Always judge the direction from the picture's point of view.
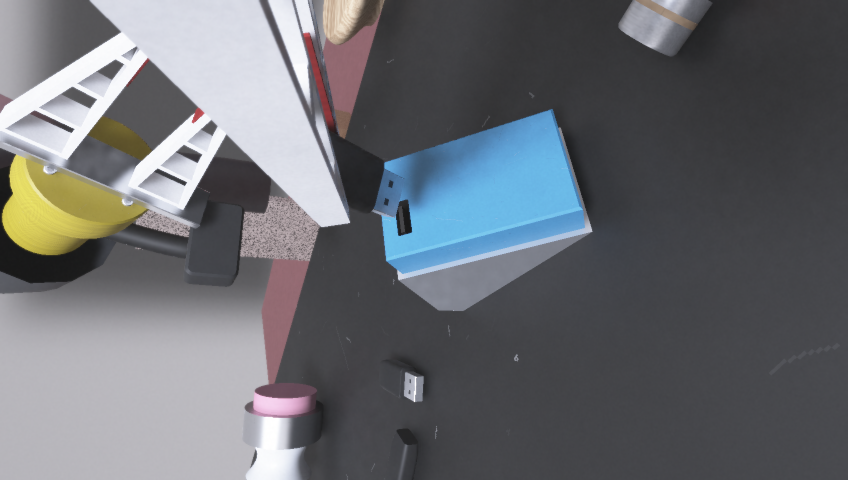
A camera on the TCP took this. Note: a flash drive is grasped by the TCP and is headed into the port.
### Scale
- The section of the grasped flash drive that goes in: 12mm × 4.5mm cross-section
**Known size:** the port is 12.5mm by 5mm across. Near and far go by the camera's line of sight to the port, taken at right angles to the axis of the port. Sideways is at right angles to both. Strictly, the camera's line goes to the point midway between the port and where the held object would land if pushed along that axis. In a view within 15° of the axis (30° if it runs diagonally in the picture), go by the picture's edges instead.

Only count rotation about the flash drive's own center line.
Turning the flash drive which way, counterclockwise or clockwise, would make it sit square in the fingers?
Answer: counterclockwise
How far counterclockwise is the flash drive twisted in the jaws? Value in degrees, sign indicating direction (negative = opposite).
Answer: -28
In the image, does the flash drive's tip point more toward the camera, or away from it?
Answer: away
